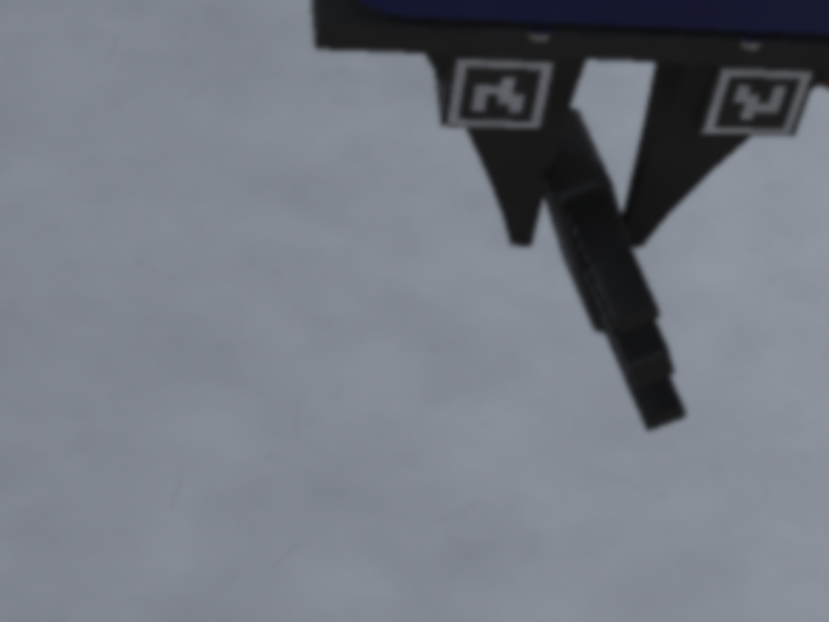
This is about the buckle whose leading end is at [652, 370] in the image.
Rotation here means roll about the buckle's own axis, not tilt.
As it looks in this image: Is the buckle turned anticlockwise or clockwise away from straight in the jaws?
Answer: Anticlockwise
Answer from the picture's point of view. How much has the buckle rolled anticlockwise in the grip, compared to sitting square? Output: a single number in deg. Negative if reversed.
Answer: +20
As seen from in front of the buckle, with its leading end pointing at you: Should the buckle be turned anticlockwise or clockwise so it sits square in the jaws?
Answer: Clockwise
